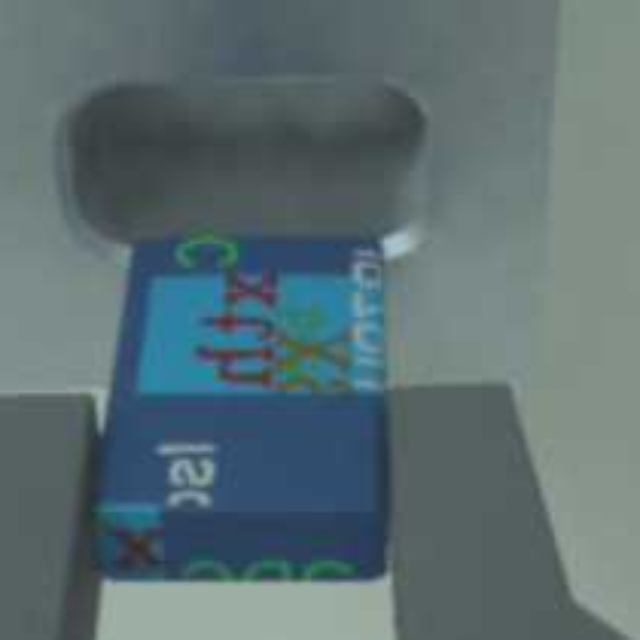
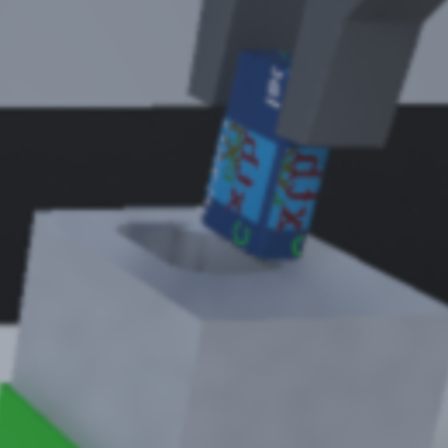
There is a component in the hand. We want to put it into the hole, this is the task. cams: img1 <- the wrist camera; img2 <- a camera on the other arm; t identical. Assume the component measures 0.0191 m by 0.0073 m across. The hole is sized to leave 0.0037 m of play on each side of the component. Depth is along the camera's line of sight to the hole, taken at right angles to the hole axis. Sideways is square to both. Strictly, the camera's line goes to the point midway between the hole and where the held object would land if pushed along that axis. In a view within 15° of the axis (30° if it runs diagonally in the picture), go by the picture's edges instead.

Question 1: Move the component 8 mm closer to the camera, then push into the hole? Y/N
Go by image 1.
No. Swing the component's tail end 2° closer to the camera, pivoting on its leading end. Then make that move, and push it straight in.
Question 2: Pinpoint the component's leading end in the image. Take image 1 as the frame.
[259, 270]
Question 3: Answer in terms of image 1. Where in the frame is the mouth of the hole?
[249, 175]
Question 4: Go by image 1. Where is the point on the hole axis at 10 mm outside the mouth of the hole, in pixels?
[246, 256]
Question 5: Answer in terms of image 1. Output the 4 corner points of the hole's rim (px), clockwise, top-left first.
[60, 94], [430, 85], [427, 250], [80, 258]
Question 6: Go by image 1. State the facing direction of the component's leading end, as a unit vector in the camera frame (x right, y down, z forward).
[0.02, -0.61, 0.79]
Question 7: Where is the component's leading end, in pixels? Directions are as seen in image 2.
[248, 241]
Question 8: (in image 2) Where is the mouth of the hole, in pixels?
[195, 246]
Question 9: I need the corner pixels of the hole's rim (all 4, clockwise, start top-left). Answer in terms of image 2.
[112, 224], [201, 222], [286, 269], [189, 272]
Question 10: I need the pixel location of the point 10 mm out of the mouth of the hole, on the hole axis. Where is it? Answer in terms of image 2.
[206, 183]
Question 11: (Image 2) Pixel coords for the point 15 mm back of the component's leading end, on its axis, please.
[272, 146]
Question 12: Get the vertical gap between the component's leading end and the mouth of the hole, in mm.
1 mm
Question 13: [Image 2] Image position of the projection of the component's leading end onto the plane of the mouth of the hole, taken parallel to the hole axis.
[248, 244]
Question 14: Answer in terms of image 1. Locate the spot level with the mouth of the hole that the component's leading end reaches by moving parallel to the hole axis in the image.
[259, 266]
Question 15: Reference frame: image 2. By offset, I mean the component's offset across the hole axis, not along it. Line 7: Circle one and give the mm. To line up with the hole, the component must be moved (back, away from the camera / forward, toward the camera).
Forward, toward the camera, 4 mm
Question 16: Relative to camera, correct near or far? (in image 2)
Near
